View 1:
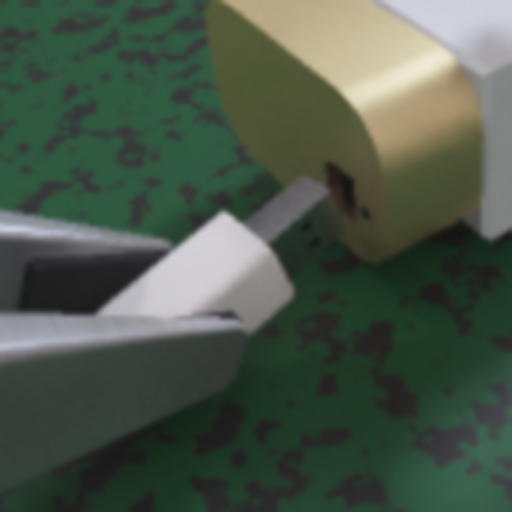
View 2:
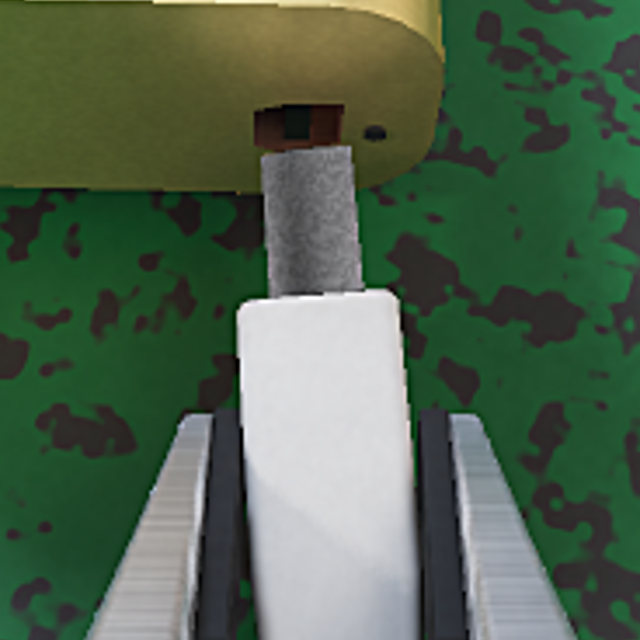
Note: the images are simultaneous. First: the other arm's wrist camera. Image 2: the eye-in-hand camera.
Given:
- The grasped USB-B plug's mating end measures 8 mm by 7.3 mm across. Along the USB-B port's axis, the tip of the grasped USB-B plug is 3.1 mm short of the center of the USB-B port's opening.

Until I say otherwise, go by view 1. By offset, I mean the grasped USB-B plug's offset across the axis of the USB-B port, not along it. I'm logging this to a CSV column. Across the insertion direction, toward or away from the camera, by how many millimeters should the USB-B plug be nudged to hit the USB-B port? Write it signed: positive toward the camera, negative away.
-0.8
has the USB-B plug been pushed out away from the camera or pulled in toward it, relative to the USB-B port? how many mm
pulled in toward the camera, 0.8 mm
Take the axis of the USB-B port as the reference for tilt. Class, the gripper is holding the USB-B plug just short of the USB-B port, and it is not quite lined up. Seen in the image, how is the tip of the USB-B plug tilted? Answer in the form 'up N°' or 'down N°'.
up 14.1°
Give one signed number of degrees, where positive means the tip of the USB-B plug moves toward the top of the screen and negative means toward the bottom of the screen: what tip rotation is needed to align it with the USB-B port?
-14.1
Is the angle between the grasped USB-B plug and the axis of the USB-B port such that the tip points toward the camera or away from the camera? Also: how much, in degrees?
5.9 degrees toward
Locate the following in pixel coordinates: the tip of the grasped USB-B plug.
[325, 198]
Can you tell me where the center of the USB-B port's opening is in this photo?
[340, 189]
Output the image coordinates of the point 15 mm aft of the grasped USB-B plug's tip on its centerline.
[242, 267]
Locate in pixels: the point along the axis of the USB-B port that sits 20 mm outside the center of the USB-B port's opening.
[215, 248]
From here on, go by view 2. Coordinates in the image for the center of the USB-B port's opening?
[297, 129]
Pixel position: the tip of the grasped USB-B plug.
[305, 159]
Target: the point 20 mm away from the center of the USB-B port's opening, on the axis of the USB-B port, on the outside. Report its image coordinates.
[294, 359]
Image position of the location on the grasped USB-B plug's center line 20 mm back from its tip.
[324, 413]
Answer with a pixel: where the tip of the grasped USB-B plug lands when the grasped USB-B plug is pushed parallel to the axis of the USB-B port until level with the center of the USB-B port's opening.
[306, 127]
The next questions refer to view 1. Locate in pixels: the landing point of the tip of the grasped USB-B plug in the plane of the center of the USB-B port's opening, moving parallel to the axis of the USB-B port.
[343, 189]
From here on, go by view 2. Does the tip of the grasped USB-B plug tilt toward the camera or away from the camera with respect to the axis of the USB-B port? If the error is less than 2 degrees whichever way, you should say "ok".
Toward
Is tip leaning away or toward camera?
toward
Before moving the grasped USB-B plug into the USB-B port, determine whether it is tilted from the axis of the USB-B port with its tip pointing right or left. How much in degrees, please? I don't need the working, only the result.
4.9 degrees left
